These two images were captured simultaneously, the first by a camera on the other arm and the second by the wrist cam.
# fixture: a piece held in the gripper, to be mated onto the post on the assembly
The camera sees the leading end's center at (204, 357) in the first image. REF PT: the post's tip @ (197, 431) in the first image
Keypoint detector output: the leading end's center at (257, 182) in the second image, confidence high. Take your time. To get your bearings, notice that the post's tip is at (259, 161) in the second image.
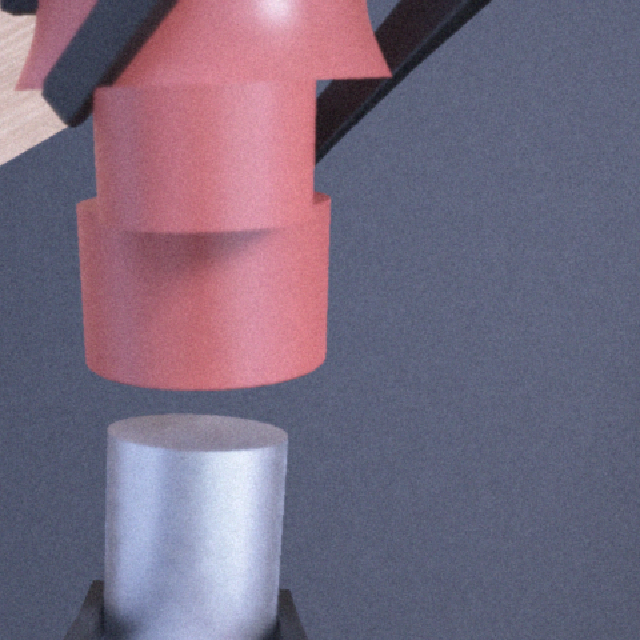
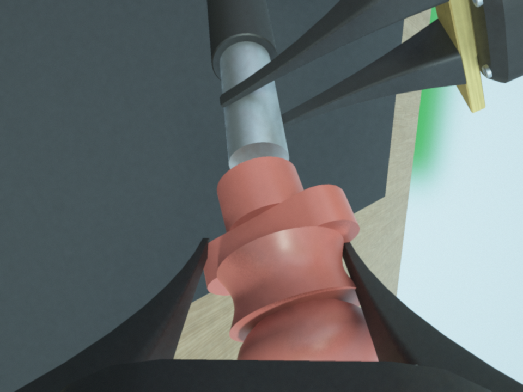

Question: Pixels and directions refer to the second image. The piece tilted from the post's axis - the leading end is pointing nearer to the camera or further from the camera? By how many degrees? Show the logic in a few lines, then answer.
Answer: If it were straight, the piece would be seen about 56° from end-on
It's seen about 56° from end-on
Its back end leans 56 - 56 = 0°
So: 0°
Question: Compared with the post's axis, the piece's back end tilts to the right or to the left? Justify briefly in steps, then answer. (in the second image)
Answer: Leading end at (257, 182)
50 mm back along its center line: (295, 305)
If it were straight, that would be at (274, 310)
The difference has a component of 21.3 px to the right
At about 3.1 px/mm, that's 21.3 / 3.1 = 6.9 mm
Its back end leans asin(6.9 / 50) = 8° that way, so its leading end points to the left
So: Right
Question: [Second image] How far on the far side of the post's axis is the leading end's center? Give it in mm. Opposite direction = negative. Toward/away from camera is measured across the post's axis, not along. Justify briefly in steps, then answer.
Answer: The second image: leading end at (257, 182), post at (259, 161)
The first image: leading end at (204, 357), post at (197, 431)
Let g be the gap along the axis, d the offset away from the second image's camera, and s the offset to the right in the second image
s ≈ -1.9 mm
In the second image it looks 8.0 mm out along the axis: 0.8 g + 0.6 d = 8.0
In the first image it looks 0.6 mm across the axis (right is positive): -0.89 d - 0.45 s = 0.6
Solving: g = 9.8 mm, d = 0.3 mm
So: 0.3
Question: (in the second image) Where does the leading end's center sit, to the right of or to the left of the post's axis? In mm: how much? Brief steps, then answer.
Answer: Leading end at (257, 182), post at (259, 161)
Gap along the axis ≈ 9.7 mm
Pushed straight on, it lands at (254, 163)
Its miss has a component of 4.7 px to the left
Scale that way ≈ 2.5 px/mm
Offset = 4.7 / 2.5 = 1.9 mm
So: Left, 1.9 mm
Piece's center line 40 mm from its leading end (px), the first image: (199, 29)
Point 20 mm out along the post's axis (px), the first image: (204, 279)
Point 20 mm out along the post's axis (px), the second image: (265, 204)
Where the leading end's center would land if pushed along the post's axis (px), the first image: (201, 428)
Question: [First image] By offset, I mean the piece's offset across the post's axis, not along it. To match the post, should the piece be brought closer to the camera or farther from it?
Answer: Closer
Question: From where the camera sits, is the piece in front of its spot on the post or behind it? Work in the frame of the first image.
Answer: behind
